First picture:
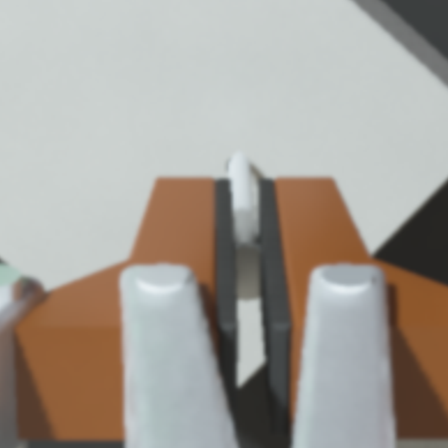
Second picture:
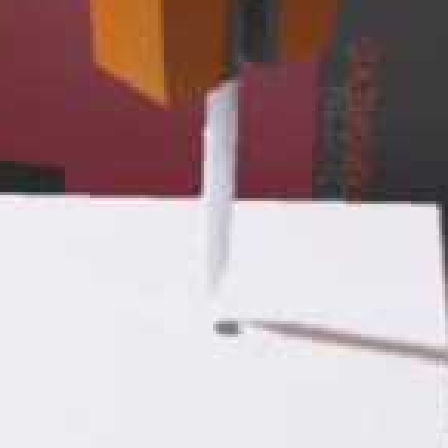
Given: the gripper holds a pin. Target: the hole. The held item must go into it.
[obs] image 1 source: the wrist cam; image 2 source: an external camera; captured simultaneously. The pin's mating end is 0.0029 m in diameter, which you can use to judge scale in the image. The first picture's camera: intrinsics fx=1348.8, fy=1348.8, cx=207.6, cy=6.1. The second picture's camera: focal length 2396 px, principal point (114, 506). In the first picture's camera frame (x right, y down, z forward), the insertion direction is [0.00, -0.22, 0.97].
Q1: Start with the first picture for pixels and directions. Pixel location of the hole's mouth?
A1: (238, 166)
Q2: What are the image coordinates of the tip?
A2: (239, 152)
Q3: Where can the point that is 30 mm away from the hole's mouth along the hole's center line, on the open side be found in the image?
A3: (242, 255)
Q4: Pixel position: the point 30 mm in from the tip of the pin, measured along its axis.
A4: (245, 250)
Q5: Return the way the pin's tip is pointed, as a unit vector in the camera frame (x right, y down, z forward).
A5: [0.00, -0.26, 0.97]
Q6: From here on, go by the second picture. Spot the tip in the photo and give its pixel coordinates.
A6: (212, 295)
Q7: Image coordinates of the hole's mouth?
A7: (229, 327)
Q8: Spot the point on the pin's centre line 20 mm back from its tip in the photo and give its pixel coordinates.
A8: (221, 122)
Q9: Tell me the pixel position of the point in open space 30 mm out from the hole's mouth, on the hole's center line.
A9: (236, 60)
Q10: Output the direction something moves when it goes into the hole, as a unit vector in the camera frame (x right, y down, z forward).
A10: [0.01, 0.81, 0.59]
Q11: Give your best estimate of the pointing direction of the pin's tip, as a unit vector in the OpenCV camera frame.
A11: [-0.02, 0.79, 0.61]
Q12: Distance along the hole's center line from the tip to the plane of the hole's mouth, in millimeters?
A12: 2.5 mm
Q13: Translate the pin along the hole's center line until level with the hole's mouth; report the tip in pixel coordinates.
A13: (212, 315)
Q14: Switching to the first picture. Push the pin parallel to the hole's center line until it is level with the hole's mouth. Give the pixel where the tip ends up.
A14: (238, 146)
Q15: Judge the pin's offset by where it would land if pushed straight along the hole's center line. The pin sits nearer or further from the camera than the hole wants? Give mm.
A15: Nearer, 2.9 mm.
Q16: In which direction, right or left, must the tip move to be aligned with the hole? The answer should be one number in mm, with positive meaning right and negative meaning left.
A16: -0.3
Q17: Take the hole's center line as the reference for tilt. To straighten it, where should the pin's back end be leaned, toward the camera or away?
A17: It should be leaned toward the camera.
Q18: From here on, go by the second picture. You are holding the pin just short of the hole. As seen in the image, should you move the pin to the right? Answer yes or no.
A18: Yes
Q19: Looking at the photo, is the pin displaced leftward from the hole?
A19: Yes
